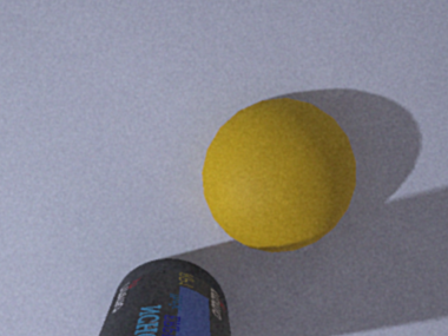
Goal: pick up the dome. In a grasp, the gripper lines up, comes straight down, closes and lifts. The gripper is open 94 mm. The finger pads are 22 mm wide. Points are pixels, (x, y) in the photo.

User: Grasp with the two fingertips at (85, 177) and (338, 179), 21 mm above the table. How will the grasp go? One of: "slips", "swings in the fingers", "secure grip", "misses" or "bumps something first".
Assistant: bumps something first
